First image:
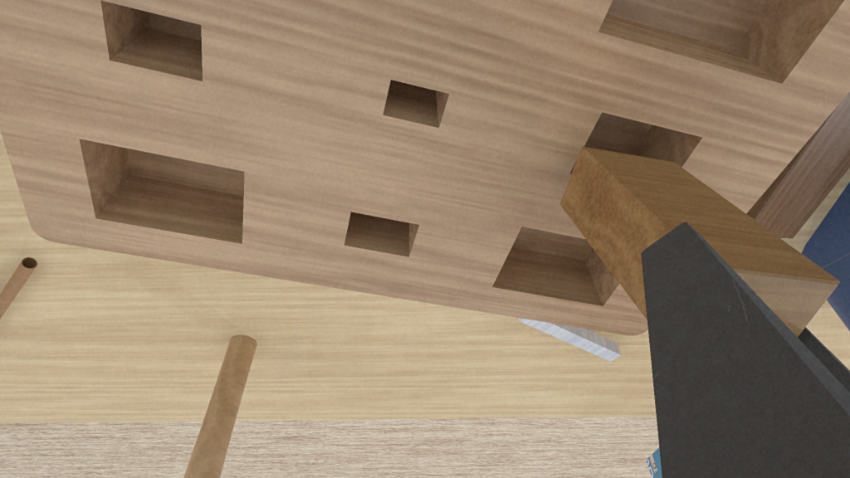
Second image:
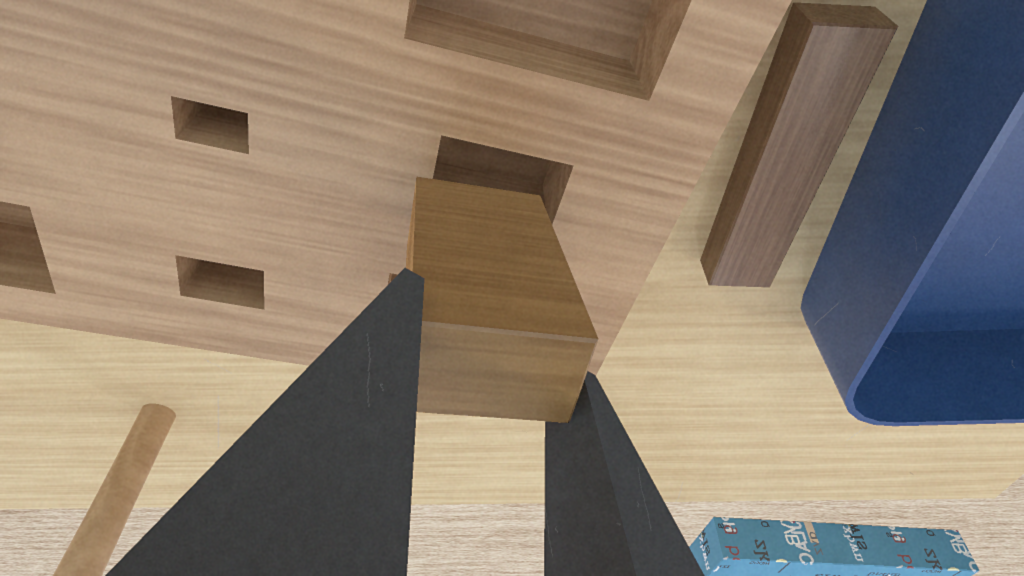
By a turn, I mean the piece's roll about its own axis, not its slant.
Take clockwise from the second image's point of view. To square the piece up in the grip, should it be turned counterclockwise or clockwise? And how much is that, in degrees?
26° clockwise
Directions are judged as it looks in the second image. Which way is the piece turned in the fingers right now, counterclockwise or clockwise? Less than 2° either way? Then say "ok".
counterclockwise
